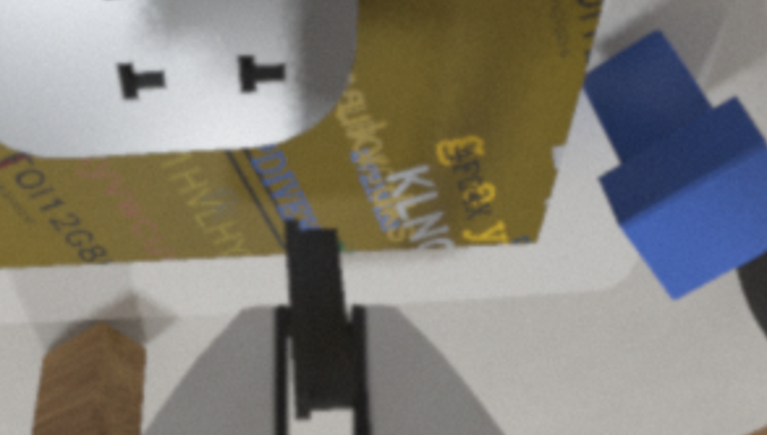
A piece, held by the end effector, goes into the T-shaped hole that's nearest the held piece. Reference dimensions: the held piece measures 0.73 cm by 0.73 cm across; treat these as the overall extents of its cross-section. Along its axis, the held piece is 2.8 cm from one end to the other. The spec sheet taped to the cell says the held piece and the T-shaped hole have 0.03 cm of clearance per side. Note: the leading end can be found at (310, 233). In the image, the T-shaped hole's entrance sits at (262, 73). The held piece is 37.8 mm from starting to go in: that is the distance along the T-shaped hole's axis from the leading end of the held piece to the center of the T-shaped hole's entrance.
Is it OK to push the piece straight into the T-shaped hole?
No. Move the piece 6 mm left and 1 mm toward the camera. Then push it straight in.
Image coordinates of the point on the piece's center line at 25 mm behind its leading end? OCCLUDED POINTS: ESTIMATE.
(323, 387)
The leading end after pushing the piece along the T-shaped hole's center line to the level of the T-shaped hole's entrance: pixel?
(296, 75)
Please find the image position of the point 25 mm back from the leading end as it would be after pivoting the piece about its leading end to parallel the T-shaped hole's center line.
(323, 387)
